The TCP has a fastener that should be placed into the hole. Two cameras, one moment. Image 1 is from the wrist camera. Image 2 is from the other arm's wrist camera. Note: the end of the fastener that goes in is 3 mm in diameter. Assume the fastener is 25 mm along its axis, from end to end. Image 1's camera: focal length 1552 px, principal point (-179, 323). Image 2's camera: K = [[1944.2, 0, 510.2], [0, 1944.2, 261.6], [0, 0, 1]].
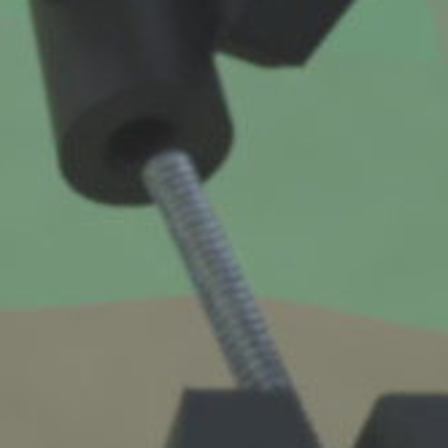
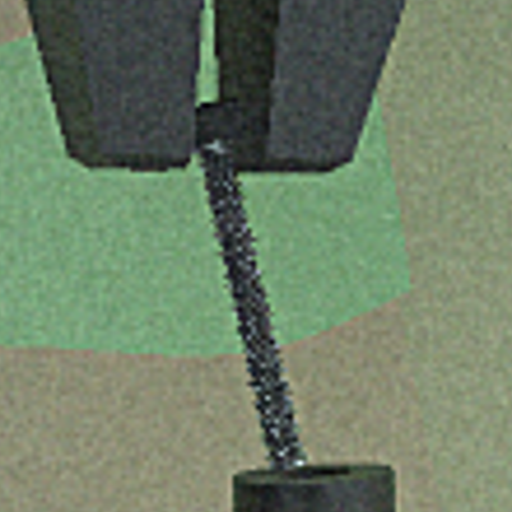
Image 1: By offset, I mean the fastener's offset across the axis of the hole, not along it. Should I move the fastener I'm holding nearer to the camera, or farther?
I should move it nearer.

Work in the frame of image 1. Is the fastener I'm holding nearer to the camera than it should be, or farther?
It's farther than it should be.

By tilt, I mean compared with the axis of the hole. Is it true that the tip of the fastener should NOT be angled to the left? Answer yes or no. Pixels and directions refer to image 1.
yes

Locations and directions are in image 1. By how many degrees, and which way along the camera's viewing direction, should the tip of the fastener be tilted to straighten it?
7° away from the camera

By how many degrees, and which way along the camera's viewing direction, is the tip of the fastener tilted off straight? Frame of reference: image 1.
7° toward the camera

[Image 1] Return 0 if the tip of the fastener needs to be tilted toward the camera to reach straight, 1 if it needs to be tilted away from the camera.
1

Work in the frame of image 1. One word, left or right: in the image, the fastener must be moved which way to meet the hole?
left

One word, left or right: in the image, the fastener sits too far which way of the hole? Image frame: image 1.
right

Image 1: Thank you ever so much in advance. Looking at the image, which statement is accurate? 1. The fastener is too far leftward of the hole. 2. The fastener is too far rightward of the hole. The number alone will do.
2
